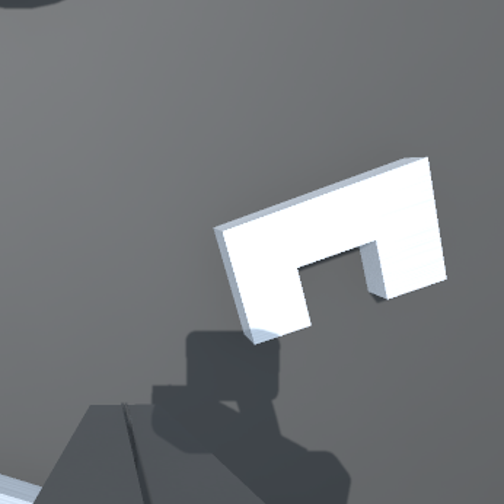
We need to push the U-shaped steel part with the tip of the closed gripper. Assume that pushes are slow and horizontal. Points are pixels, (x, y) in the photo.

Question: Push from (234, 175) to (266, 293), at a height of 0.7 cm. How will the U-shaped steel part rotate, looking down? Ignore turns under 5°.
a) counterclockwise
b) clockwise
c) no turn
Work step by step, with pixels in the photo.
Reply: In the photo, it goes mostly down.
The center of mass is at (326, 245).
The push's line passes left of the center of mass.
Pushing down, left of the center of mass, turns it counterclockwise.
Answer: a
